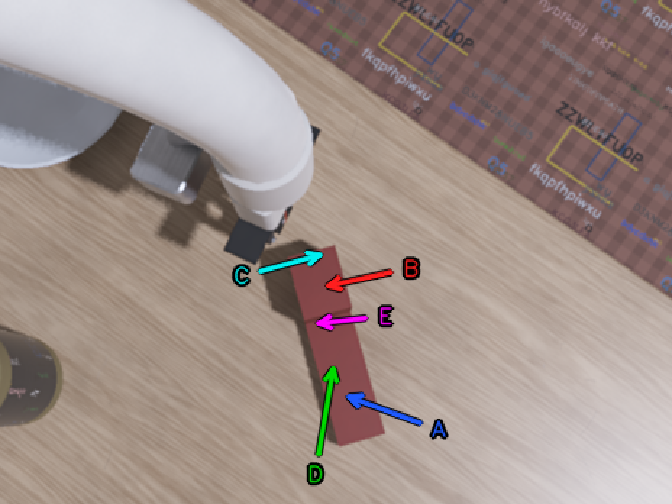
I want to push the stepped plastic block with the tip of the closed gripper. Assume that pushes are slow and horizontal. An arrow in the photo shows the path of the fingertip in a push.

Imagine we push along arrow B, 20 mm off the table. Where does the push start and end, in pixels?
From (390, 272) to (328, 285)

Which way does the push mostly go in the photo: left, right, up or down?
left

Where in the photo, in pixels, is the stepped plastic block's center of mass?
(330, 323)

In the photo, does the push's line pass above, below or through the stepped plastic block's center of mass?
Above it

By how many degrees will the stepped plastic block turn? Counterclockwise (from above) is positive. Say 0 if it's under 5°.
20
